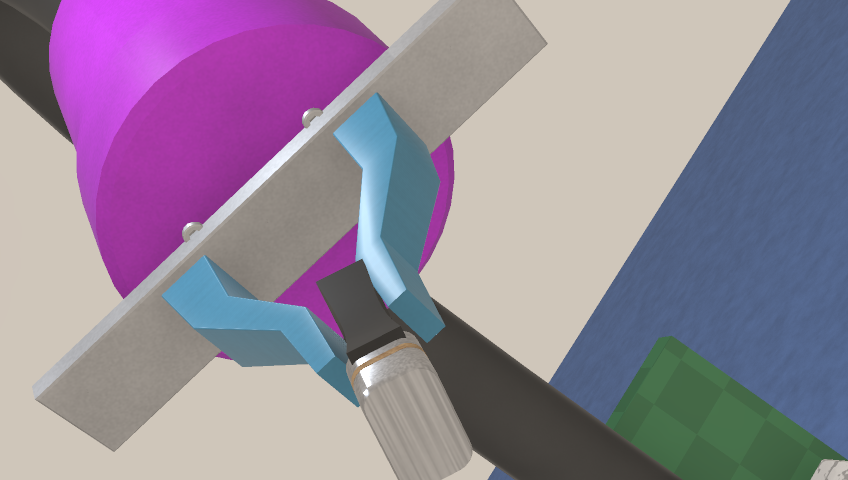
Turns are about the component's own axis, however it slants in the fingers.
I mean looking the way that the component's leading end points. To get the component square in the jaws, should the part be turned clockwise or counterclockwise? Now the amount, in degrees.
clockwise, 18°
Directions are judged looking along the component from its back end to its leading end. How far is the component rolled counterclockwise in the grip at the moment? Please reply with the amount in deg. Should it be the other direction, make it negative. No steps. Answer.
18
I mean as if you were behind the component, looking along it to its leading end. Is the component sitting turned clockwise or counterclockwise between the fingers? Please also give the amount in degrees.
counterclockwise, 18°
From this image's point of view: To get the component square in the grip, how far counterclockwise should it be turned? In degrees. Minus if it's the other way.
18
